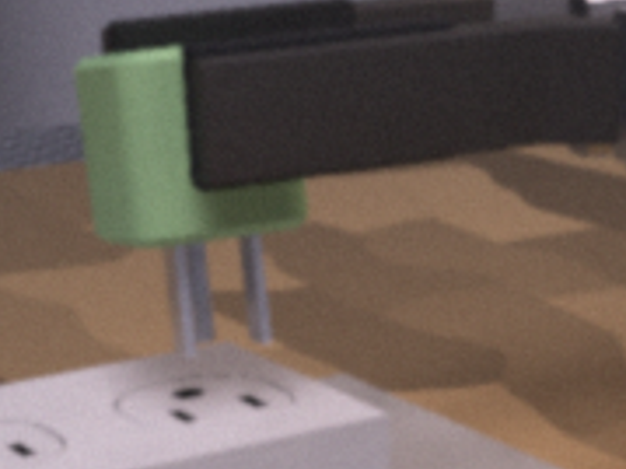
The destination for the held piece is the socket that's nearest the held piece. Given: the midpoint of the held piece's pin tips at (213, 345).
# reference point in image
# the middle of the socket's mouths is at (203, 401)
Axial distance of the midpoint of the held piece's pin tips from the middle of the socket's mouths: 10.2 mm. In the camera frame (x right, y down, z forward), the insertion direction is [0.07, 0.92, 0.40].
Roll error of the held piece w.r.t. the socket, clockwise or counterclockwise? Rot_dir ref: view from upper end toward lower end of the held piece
Clockwise
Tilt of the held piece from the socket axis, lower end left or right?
Right
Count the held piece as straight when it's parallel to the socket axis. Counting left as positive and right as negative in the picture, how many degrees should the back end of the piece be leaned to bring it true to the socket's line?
-3°
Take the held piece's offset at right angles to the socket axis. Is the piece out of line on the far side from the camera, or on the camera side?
On the camera side, 3.4 mm.
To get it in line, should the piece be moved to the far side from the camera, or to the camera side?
To the far side from the camera, 3.4 mm.
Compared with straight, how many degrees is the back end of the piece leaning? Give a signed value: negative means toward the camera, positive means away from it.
+7°
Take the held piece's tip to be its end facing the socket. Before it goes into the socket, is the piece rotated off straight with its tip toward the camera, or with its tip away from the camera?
It's rotated with its tip toward the camera.
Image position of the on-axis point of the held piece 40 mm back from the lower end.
(184, 89)
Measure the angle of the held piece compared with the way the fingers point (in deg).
90 degrees
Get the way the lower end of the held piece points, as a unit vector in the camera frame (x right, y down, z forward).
[0.11, 0.95, 0.28]
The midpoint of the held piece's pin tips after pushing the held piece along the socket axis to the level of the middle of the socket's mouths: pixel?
(217, 406)
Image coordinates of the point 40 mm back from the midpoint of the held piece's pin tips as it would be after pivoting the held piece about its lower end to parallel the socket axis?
(195, 90)
